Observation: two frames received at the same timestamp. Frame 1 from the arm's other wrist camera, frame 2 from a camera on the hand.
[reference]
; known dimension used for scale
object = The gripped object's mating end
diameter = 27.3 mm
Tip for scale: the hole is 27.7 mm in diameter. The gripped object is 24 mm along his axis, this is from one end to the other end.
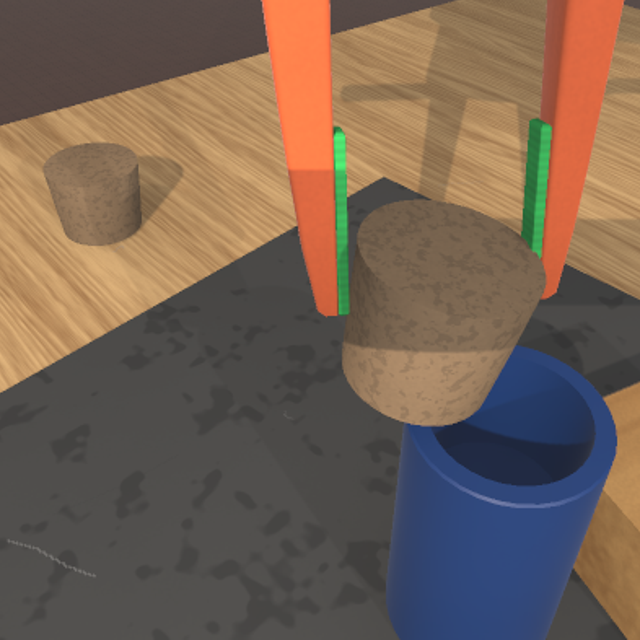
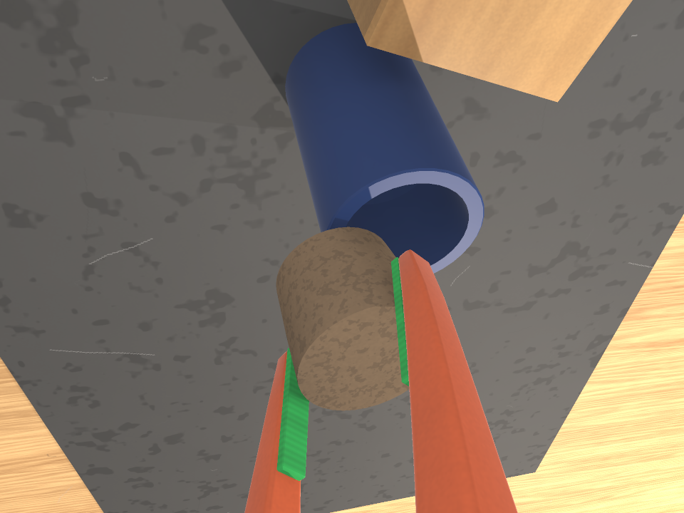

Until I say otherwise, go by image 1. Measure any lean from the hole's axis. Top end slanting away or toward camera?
away

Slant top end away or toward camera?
toward

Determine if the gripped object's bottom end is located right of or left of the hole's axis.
Left

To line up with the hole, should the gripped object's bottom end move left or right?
Right

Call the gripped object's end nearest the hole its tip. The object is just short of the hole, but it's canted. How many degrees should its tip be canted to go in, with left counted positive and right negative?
-8°

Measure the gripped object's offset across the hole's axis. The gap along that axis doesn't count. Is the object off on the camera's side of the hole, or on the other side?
the other side
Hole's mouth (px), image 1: (510, 414)
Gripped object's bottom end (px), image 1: (415, 367)
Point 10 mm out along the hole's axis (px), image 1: (520, 372)
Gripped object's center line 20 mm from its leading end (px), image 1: (445, 274)
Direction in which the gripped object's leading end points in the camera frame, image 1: [-0.21, 0.80, 0.57]
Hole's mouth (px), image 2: (405, 233)
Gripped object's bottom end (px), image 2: (334, 274)
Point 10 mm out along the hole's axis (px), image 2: (418, 268)
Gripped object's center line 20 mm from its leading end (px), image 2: (365, 344)
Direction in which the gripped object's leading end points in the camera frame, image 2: [-0.30, -0.64, 0.71]
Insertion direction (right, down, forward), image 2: [-0.20, -0.73, 0.65]
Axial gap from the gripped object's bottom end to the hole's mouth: 4.0 mm
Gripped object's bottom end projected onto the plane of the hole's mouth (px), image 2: (330, 260)
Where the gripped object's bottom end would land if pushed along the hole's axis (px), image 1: (413, 383)

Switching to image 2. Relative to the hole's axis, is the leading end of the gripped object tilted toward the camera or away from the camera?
Away
